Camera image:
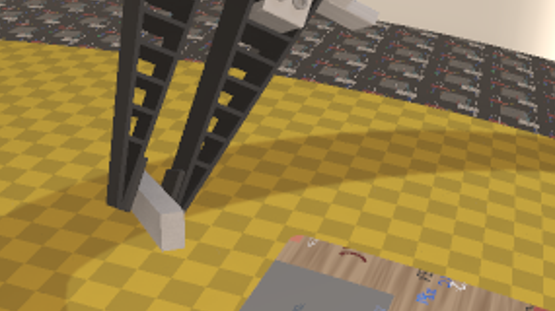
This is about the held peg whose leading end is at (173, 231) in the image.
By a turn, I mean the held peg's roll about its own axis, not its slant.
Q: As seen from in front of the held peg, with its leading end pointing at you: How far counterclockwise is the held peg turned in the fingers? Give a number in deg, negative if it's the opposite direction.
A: 26
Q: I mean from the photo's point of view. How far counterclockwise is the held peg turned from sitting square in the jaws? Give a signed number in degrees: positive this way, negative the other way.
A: 26
